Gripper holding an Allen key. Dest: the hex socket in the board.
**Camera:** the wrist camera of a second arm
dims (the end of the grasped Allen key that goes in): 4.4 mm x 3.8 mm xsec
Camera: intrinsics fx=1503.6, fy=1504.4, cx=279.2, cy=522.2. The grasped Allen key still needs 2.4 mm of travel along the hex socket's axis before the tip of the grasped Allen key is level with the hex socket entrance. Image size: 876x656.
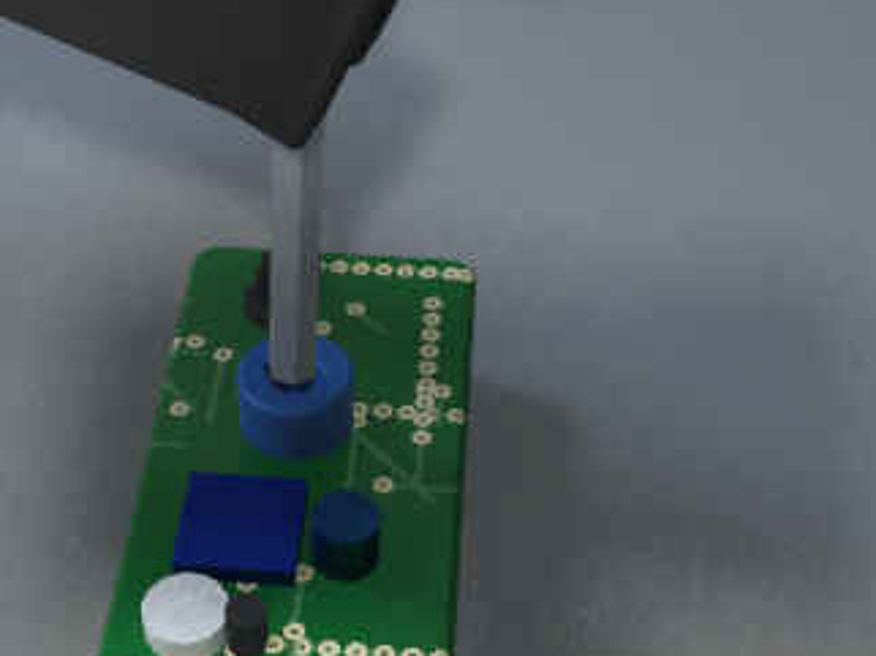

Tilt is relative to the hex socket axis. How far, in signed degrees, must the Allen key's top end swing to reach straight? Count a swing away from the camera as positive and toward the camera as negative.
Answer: -11°
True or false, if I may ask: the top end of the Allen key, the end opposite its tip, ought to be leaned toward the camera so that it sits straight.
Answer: True
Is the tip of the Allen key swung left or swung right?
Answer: It's swung left.
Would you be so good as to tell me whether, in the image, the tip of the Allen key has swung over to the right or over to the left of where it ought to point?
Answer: It has swung 3° over to the left.
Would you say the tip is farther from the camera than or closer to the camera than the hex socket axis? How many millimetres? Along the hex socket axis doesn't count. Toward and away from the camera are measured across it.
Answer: Closer, 2.7 mm
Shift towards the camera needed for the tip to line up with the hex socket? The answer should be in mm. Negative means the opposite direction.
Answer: -2.7
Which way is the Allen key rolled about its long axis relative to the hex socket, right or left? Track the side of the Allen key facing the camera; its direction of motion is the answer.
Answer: Left
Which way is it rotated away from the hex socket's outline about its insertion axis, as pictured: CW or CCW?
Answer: CW
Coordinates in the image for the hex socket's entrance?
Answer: (295, 370)
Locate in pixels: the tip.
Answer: (291, 373)
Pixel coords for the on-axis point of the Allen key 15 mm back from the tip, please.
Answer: (296, 219)
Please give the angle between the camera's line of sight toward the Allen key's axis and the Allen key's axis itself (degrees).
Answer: 57 deg
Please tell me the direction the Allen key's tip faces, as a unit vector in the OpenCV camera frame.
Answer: [-0.02, 0.78, 0.63]
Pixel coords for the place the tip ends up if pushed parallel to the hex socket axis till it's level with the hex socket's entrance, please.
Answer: (292, 392)
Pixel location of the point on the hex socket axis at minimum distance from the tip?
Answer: (295, 351)
